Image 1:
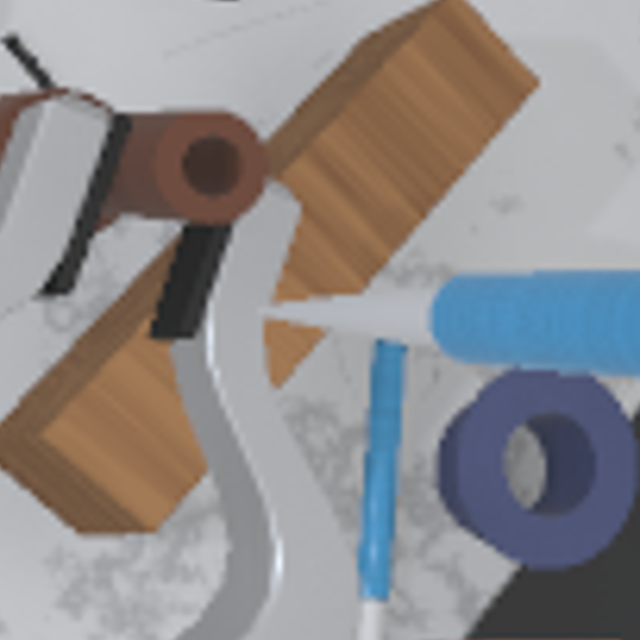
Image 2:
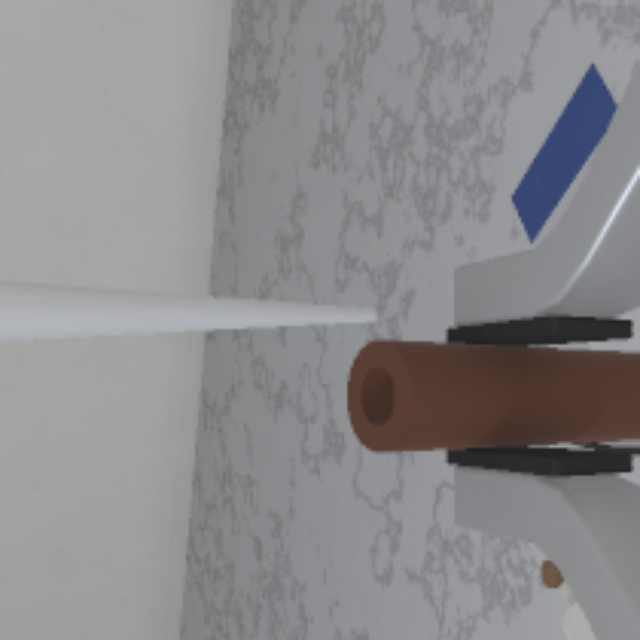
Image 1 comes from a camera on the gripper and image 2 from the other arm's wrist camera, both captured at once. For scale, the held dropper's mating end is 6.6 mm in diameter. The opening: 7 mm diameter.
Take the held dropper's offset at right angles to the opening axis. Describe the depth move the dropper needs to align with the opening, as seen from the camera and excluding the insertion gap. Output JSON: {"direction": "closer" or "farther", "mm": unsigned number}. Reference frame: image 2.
{"direction": "farther", "mm": 13.6}
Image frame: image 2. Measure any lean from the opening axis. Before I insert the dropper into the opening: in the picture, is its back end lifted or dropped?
Dropped
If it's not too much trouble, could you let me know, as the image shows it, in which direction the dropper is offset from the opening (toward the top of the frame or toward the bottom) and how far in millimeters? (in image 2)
Toward the top of the frame, 8.6 mm
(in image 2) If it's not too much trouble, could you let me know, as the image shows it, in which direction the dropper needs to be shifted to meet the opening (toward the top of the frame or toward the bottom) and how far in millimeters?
Toward the bottom of the frame, 8.6 mm
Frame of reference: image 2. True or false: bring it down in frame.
True
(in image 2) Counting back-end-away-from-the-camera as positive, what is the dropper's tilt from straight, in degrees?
2 degrees
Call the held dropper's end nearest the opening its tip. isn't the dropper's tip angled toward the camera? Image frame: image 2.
yes
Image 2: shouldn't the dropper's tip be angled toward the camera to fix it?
no
